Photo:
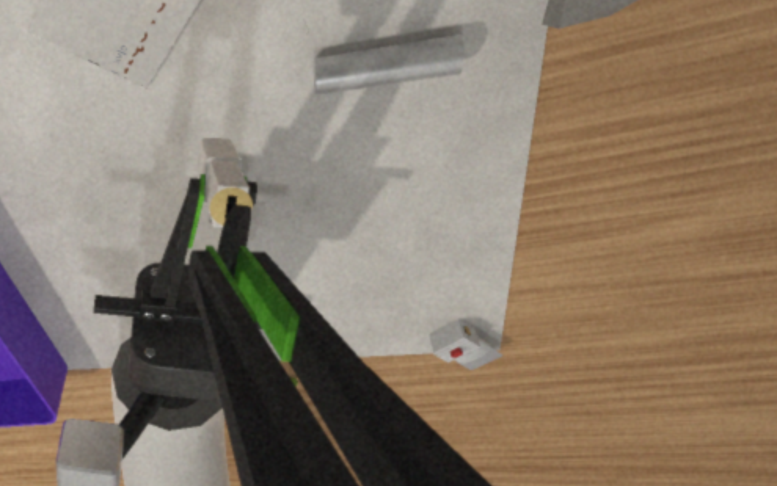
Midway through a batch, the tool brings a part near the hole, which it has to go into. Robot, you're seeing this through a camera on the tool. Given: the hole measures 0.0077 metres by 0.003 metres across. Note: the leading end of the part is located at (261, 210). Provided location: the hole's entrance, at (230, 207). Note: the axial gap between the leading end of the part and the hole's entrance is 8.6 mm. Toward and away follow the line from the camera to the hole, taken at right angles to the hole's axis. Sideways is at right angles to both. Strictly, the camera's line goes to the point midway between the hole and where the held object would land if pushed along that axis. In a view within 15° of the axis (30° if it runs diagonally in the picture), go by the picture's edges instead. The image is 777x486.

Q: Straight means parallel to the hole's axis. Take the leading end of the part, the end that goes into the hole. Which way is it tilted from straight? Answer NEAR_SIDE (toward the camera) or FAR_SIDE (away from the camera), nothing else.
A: FAR_SIDE

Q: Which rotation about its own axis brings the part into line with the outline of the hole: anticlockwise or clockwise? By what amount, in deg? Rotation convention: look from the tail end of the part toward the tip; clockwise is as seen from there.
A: 0°

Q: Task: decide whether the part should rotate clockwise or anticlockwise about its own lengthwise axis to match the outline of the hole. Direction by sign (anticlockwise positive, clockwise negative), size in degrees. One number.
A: 0

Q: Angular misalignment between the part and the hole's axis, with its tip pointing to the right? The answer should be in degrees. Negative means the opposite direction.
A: 15

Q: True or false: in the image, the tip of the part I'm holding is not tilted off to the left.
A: True
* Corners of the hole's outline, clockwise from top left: (227, 195), (237, 195), (234, 219), (224, 218)
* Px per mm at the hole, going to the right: 3.3
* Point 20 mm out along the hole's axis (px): (238, 227)
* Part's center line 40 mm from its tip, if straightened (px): (284, 259)
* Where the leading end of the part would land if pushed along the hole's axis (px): (257, 202)
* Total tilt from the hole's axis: 17°
